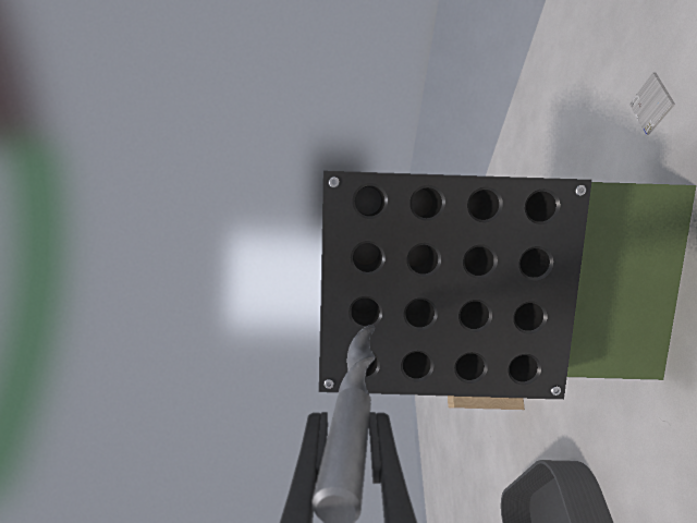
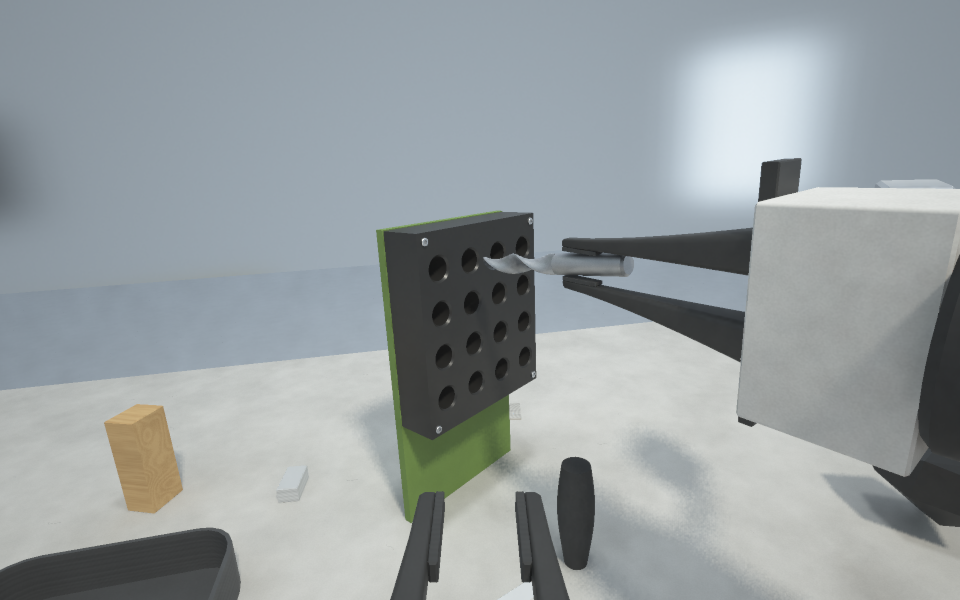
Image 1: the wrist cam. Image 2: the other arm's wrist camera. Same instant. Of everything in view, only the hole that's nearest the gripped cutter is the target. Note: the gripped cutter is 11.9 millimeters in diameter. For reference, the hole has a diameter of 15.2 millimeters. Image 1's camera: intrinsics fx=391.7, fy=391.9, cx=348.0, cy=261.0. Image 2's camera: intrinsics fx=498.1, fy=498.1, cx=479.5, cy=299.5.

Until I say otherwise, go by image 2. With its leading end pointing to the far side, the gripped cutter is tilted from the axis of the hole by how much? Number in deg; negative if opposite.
+8
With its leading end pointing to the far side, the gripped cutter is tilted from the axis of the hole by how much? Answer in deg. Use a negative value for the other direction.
+8
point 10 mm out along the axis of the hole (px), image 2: (482, 262)
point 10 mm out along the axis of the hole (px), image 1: (366, 318)
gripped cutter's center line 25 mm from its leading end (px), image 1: (360, 359)
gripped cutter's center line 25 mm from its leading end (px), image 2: (518, 263)
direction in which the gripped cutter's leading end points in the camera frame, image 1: [0.11, -0.26, 0.96]
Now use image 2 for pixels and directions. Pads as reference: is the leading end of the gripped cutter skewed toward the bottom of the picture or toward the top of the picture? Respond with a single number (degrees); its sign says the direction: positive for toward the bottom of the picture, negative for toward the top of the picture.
+6
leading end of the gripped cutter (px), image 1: (365, 333)
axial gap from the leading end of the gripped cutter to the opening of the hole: 19.2 mm
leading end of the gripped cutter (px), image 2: (488, 263)
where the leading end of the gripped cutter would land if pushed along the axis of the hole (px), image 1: (363, 320)
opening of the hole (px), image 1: (365, 312)
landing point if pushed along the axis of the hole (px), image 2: (465, 260)
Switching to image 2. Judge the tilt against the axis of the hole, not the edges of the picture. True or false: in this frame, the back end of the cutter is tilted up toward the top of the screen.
True
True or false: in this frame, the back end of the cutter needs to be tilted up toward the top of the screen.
False
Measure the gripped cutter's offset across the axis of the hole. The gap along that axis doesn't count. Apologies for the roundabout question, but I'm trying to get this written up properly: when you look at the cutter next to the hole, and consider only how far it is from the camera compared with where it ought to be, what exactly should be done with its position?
Move it farther from the camera
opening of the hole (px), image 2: (470, 260)
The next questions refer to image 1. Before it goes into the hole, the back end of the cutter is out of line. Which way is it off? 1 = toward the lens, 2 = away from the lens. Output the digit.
2
